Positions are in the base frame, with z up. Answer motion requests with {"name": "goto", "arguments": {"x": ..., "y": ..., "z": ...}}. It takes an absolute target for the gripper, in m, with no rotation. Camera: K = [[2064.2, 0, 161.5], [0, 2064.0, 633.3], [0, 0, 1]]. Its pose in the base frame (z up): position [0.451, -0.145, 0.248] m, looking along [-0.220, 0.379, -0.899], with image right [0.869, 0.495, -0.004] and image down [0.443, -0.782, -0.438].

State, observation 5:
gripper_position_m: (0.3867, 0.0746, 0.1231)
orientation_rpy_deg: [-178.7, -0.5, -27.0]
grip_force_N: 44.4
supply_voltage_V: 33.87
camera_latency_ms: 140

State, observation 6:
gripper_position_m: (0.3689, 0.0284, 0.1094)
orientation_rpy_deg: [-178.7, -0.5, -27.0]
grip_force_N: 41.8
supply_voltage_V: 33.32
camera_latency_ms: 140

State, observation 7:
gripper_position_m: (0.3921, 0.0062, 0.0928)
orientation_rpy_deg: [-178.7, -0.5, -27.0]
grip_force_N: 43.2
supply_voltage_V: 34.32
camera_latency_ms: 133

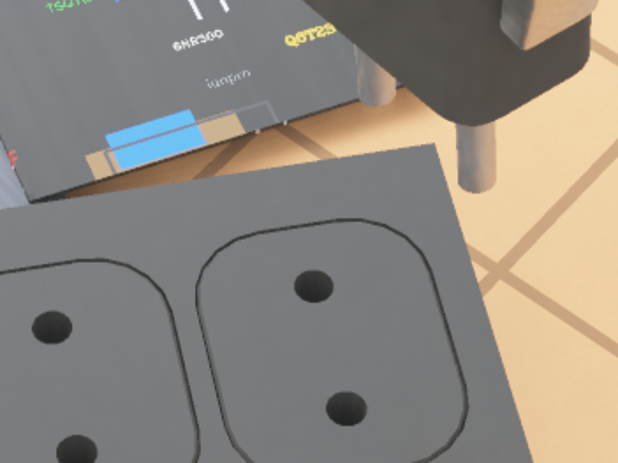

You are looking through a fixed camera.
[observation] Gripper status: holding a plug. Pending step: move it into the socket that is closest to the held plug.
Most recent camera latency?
133 ms
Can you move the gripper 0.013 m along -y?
{"name": "goto", "arguments": {"x": 0.3921, "y": -0.0068, "z": 0.0928}}
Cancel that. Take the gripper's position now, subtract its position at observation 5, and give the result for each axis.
(0.0054, -0.0684, -0.0303)
